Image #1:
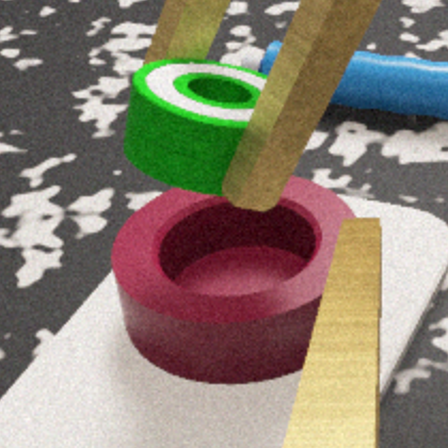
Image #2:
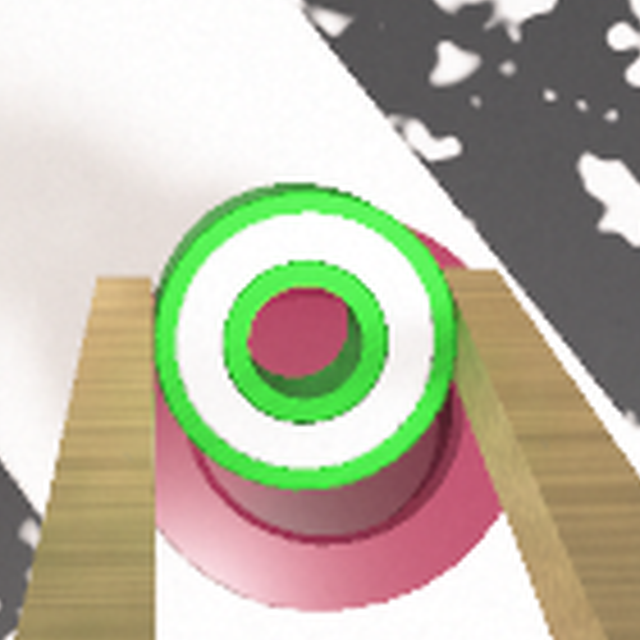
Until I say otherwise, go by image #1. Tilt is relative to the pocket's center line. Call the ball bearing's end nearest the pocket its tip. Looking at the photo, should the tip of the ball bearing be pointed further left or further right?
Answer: It should be pointed further right.
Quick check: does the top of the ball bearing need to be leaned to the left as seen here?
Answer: Yes.
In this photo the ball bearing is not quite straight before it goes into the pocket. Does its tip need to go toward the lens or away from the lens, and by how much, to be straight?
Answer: Away from the lens, 7.9°
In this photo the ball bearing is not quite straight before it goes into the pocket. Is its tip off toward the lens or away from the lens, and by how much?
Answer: Toward the lens, 7.9°
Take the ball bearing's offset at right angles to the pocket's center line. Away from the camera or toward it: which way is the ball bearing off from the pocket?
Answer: toward
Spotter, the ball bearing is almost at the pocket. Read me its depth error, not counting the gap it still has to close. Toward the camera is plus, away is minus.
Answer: +6.2 mm
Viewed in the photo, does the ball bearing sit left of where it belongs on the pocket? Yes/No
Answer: Yes
